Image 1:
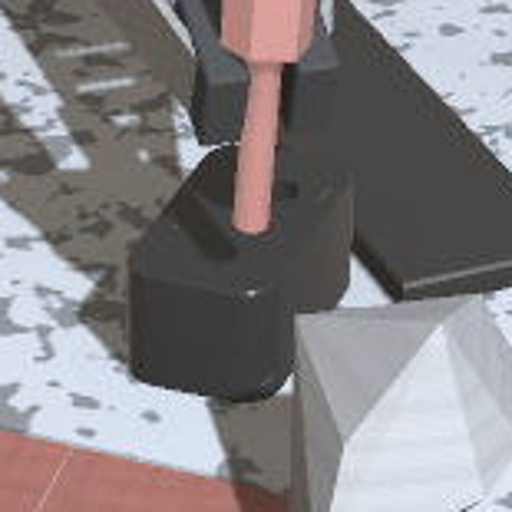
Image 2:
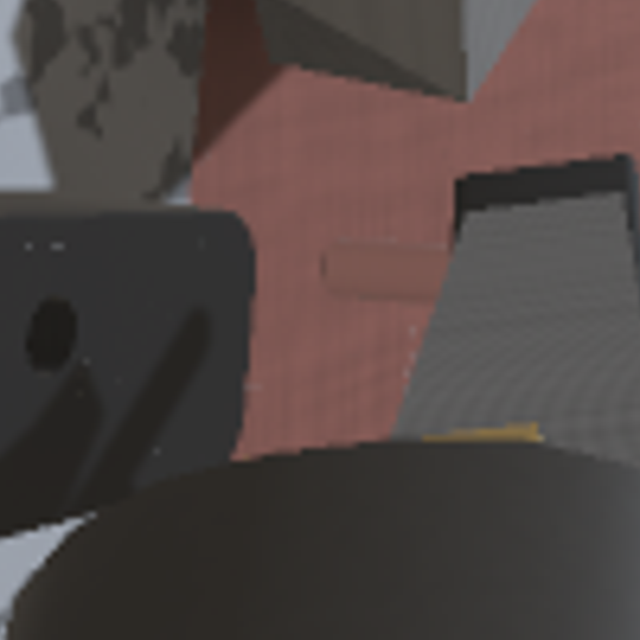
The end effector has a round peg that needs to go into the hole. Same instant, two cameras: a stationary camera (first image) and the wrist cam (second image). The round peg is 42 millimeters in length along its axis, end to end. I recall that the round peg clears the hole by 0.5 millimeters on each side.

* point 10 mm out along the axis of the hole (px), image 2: [164, 353]
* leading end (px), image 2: [330, 267]
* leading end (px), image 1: [250, 229]
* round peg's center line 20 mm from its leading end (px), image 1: [260, 106]
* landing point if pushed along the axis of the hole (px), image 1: [250, 282]
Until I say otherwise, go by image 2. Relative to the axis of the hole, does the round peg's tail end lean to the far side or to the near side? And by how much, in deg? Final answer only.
5° to the near side
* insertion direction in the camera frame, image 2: [-0.92, -0.10, 0.38]
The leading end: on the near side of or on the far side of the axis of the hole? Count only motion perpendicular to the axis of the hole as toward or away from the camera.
far side
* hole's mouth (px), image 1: [279, 190]
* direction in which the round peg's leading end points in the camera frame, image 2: [-0.89, -0.05, 0.45]
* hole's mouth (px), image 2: [52, 336]
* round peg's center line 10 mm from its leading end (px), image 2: [432, 274]
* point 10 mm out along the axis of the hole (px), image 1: [279, 133]
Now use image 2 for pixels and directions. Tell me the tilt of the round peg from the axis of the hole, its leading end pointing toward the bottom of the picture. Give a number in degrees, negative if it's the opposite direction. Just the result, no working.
2
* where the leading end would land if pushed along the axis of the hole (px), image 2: [240, 255]
